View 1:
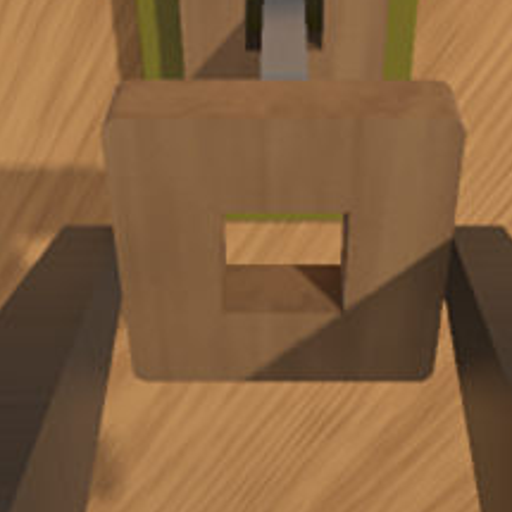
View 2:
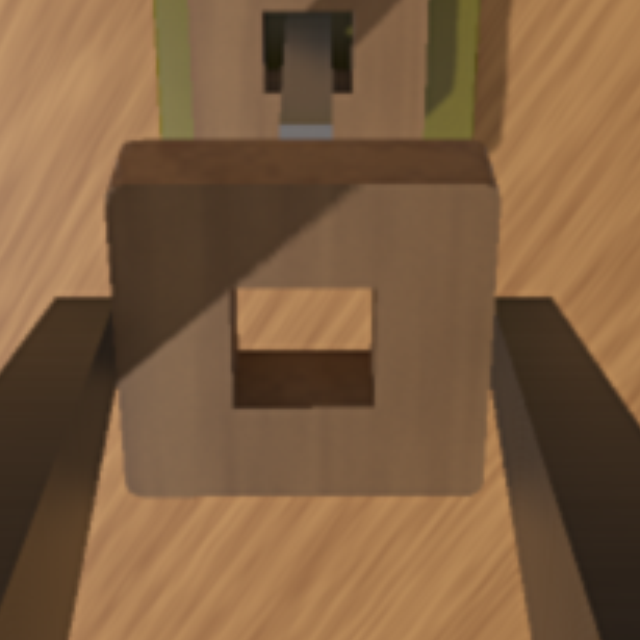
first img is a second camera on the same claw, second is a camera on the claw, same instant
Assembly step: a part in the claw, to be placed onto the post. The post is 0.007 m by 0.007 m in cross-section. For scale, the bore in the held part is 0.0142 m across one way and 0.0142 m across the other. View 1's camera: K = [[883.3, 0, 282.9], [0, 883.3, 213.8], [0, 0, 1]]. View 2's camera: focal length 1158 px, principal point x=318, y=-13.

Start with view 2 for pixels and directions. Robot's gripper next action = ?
It's lined up and straight, so guide it straight on.
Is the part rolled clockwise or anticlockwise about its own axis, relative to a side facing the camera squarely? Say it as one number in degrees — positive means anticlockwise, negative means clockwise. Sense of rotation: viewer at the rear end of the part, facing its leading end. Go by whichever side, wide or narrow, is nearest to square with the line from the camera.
1
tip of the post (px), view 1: x=284, y=96
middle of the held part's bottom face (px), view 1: x=283, y=218
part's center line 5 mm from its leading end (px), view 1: x=283, y=243
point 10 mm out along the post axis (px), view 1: x=284, y=129
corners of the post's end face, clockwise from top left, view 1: x=260, y=74, x=307, y=74, x=307, y=116, x=261, y=116
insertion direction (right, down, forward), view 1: [0.00, -0.58, 0.82]
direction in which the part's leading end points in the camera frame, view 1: [0.00, -0.58, 0.82]
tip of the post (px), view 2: x=306, y=149
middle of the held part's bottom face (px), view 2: x=304, y=294
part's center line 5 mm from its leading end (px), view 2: x=303, y=323
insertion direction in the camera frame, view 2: [0.00, -0.35, 0.94]
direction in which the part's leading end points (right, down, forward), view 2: [0.00, -0.35, 0.94]
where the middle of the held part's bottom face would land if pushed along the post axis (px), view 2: x=307, y=149
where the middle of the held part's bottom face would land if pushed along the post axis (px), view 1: x=283, y=96
